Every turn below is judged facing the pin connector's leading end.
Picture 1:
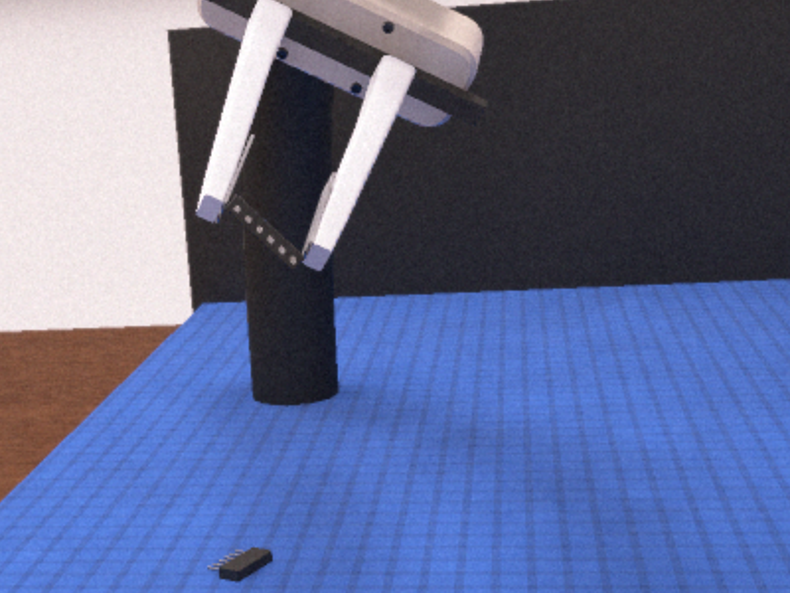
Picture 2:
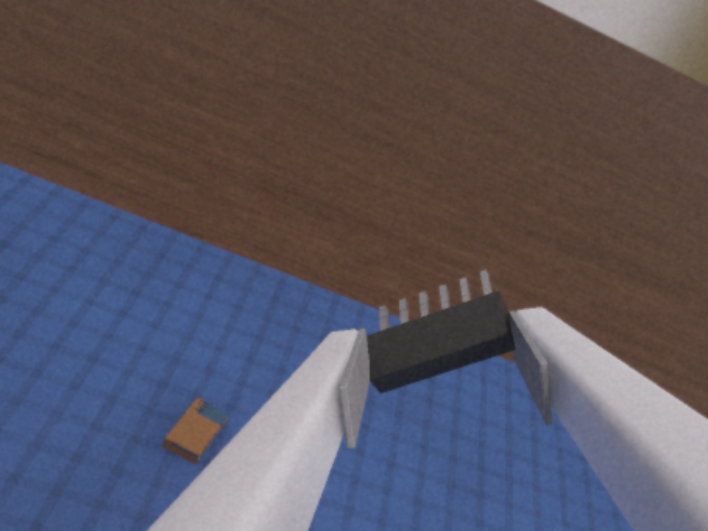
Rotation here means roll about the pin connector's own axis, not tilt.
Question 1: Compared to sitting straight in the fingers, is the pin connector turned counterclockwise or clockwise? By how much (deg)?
18° clockwise
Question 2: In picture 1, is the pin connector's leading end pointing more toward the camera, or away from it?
Toward
